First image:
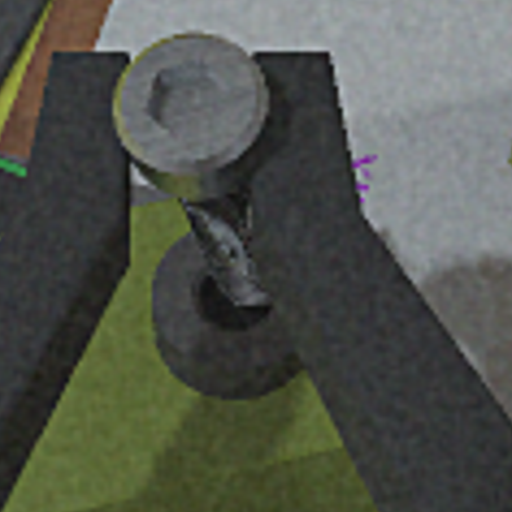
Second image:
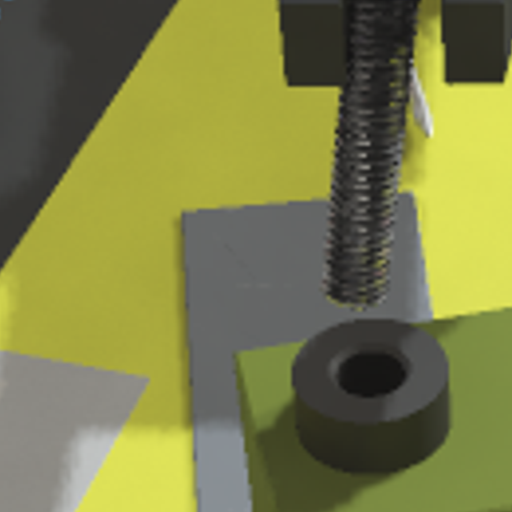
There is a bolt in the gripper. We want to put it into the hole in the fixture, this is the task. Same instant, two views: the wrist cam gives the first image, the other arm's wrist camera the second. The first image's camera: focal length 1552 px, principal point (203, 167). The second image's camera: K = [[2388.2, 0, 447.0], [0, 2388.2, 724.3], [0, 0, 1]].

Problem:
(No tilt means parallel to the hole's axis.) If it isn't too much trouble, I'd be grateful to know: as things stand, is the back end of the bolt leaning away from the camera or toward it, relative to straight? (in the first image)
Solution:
Toward
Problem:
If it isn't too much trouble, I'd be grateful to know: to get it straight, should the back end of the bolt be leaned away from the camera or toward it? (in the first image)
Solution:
Away
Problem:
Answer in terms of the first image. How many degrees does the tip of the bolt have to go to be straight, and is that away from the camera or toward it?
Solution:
10°, toward the camera
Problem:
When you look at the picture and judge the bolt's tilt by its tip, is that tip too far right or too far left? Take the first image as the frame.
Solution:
The tip is too far right.
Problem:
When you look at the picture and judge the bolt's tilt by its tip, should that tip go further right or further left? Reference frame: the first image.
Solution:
The tip should go further left.
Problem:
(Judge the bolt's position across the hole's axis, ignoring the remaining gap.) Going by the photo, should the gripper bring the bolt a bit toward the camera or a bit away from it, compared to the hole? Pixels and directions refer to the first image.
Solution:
A bit away from the camera, 2.3 mm.
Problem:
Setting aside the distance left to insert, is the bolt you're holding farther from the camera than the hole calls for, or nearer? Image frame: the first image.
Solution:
Nearer
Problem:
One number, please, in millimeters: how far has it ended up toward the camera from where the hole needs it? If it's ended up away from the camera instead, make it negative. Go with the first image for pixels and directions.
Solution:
+2.3 mm
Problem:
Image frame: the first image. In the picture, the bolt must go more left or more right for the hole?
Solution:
More left
